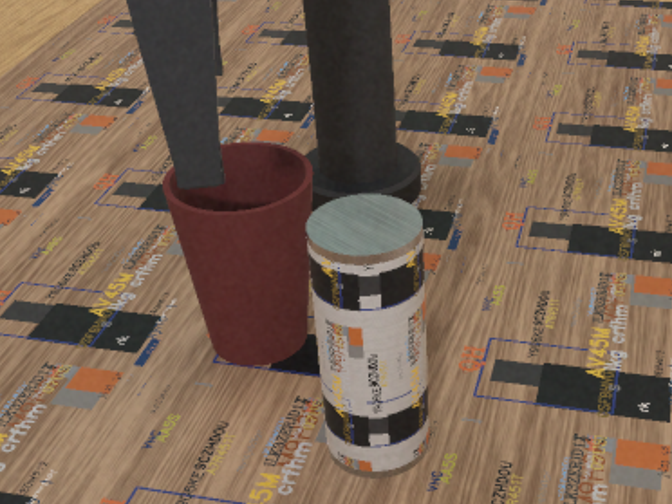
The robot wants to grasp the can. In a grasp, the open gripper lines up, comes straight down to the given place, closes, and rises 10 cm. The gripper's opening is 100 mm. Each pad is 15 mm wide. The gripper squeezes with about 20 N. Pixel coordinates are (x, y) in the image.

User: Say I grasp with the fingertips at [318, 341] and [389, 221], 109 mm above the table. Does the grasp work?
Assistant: Yes
